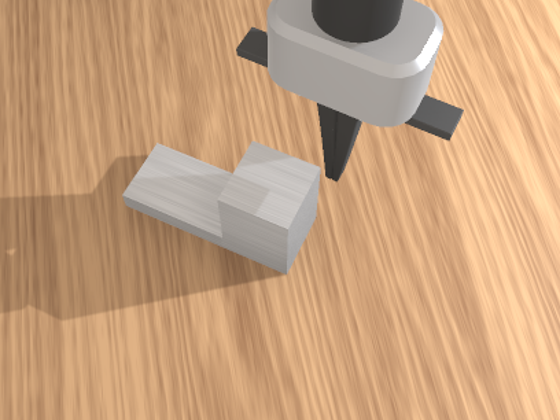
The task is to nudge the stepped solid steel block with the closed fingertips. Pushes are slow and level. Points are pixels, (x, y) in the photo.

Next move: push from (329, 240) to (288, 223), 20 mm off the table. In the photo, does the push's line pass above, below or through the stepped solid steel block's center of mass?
Through it

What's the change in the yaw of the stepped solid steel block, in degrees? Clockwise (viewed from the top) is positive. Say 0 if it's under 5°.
0
